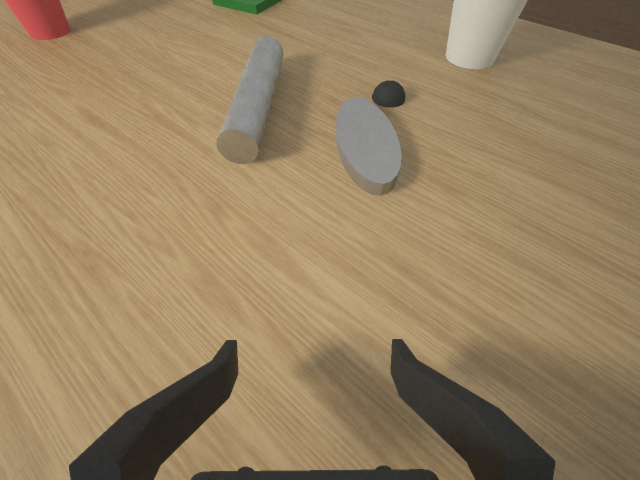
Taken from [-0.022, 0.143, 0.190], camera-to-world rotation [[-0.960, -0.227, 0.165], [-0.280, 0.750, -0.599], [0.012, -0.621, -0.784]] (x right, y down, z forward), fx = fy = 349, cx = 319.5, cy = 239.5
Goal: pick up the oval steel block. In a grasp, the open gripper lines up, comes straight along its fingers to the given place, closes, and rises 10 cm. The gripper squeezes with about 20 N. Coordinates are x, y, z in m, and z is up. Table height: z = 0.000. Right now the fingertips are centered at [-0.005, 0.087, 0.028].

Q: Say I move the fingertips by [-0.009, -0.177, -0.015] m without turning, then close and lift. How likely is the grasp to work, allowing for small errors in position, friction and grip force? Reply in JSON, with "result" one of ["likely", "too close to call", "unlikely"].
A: {"result": "too close to call"}

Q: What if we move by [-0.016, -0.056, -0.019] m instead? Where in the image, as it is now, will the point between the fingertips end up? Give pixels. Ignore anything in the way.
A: [367, 286]

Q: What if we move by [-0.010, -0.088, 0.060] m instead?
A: [386, 144]
